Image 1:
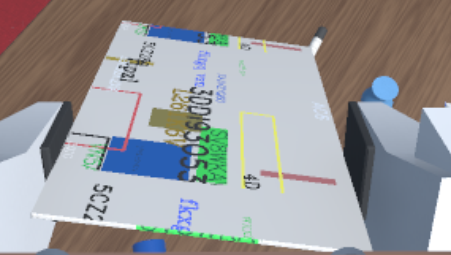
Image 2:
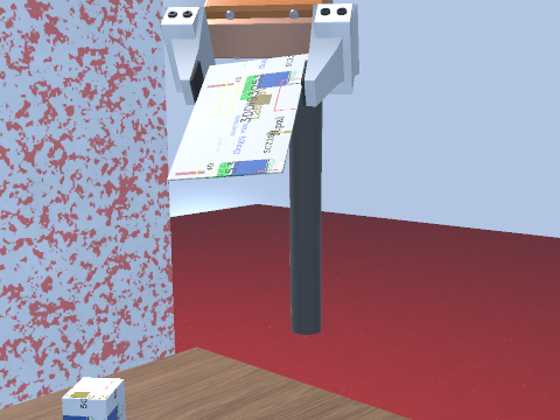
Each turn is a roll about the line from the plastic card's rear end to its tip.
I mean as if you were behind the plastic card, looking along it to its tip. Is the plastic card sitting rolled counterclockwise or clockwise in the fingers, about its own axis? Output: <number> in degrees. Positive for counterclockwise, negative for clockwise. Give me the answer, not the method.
-8
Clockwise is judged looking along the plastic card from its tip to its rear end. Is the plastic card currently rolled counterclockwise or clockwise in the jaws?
counterclockwise
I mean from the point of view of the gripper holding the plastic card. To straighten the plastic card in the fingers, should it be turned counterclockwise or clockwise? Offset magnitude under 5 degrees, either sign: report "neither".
counterclockwise
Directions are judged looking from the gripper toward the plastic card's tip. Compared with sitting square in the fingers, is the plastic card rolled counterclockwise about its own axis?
no
